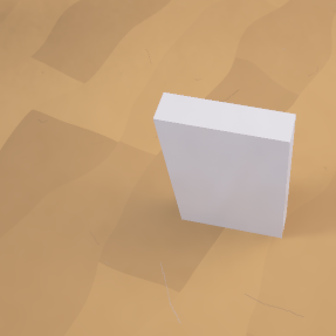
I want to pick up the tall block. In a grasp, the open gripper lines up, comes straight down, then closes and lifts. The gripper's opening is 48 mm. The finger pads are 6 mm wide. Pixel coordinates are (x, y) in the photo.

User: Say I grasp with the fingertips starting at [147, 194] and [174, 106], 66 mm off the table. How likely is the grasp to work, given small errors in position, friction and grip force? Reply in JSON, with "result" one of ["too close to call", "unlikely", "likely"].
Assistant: {"result": "likely"}
